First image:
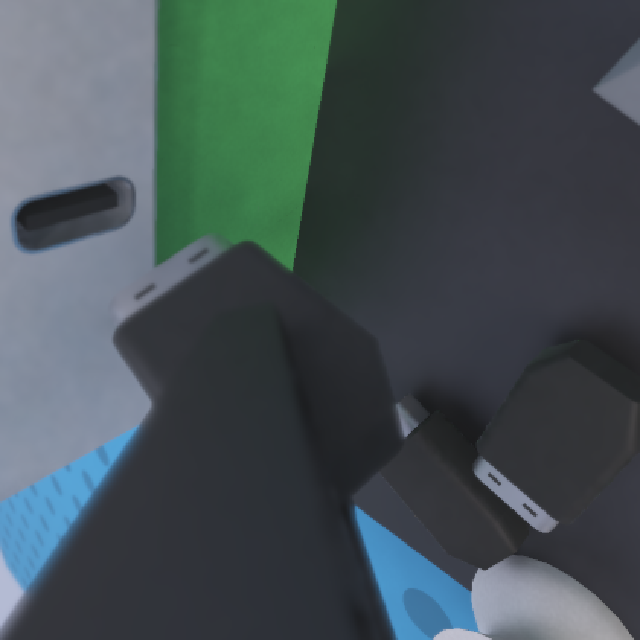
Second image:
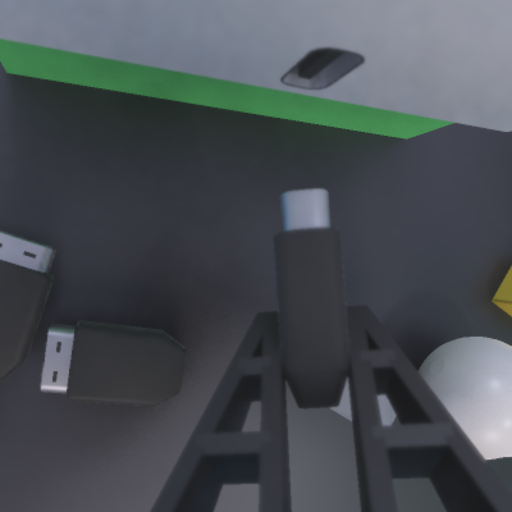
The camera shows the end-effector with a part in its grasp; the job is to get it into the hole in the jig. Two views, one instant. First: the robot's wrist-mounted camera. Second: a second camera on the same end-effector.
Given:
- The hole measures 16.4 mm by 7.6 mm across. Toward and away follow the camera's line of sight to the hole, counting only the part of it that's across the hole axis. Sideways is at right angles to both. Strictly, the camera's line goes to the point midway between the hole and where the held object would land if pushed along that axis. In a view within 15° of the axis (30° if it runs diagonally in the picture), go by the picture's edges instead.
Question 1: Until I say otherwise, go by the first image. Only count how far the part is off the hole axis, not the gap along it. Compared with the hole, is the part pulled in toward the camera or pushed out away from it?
Pushed out
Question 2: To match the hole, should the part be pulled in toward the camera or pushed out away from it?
Pulled in
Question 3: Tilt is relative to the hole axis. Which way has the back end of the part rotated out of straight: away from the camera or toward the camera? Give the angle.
Toward the camera, 10°
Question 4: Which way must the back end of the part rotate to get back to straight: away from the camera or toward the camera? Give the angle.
Away from the camera, 10°
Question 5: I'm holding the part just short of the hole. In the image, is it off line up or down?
up
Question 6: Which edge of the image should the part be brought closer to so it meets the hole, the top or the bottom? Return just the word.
bottom
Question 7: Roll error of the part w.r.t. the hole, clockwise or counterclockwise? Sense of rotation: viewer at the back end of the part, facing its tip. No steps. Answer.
counterclockwise
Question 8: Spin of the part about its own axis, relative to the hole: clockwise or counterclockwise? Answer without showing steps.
counterclockwise
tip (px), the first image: (174, 283)
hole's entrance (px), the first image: (77, 214)
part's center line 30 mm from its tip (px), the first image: (329, 451)
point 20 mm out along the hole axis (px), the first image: (162, 288)
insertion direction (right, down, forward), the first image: [-0.70, -0.47, 0.53]
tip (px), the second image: (304, 201)
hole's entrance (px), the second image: (319, 70)
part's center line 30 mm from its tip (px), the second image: (316, 384)
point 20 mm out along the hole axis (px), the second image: (308, 201)
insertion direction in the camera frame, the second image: [0.07, -0.99, -0.12]
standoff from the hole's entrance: 20 mm
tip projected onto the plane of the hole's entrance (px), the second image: (314, 74)
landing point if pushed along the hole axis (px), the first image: (89, 211)
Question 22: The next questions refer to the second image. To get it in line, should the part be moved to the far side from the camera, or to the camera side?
To the camera side, 2 mm.
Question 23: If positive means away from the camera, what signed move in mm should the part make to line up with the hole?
-2 mm
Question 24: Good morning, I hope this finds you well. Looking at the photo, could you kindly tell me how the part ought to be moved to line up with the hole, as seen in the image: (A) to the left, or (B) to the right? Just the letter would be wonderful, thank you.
B
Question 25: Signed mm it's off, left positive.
1 mm
